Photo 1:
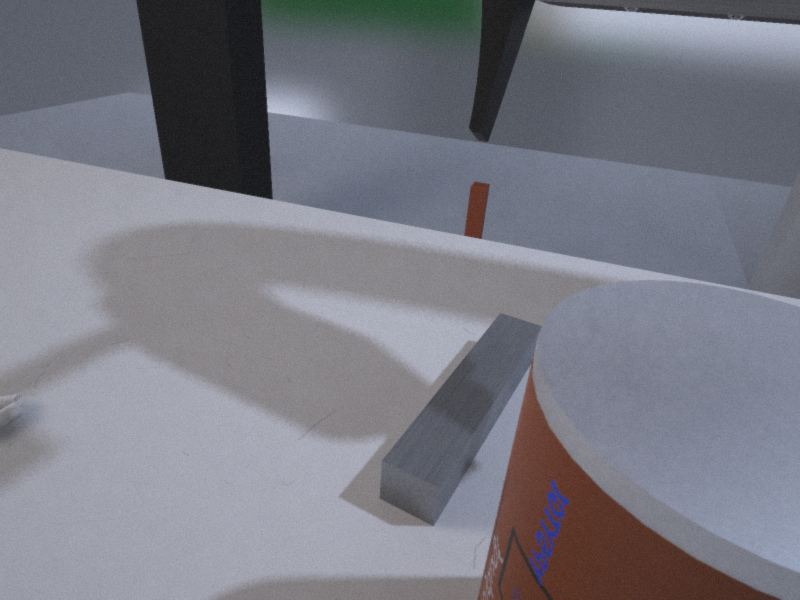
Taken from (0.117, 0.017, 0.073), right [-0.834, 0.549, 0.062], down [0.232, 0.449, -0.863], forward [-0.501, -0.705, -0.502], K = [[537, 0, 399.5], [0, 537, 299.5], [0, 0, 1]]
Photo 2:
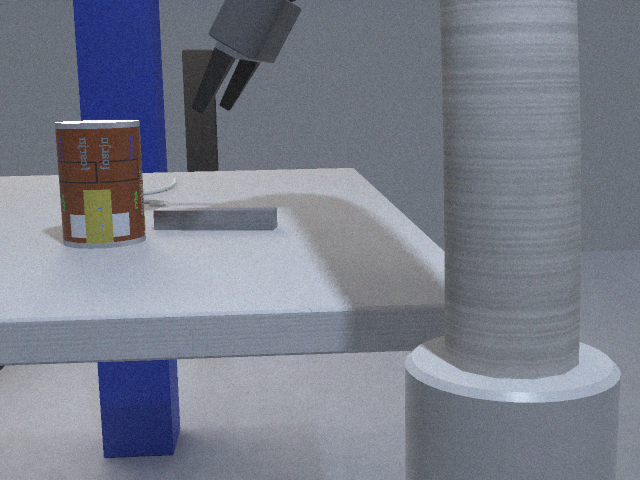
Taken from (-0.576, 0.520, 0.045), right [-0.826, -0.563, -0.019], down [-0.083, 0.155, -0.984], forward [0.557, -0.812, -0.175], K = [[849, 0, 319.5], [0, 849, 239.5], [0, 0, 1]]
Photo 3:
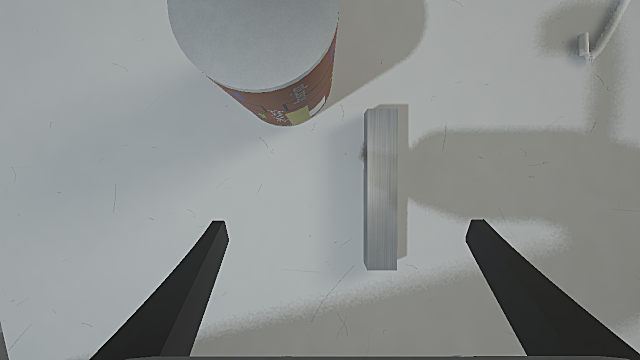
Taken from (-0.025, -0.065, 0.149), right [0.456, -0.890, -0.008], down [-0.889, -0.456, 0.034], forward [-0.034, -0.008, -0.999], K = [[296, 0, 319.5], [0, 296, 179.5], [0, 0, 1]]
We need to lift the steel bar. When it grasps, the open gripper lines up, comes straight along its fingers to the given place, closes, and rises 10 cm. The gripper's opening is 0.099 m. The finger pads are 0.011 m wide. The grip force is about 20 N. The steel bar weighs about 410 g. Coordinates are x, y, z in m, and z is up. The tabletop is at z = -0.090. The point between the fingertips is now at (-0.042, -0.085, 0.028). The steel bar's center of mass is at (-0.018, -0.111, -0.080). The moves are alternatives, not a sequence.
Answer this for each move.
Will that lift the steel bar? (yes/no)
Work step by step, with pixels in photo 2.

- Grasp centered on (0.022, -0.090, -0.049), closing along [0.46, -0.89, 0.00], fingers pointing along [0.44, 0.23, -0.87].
Open fingertips: (154, 194) and (183, 182)
Their height above the table: 0.041 m
Way in: clear.
Between the pads: nothing. They close 0.021 m short of it.
Answer: no

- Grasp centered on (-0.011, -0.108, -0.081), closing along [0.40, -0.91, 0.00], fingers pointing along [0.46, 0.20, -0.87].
Open fingertips: (192, 227) and (222, 212)
Their height above the table: 0.009 m
Way in: clear.
The fingers overlap it by 0.016 m from their tips.
Width at the pads: 0.023 m
Once gripped, the pads press on it head-on.
Weight: about 410 g
Center of mass: (215, 218)
The pads can hold that.
Answer: yes
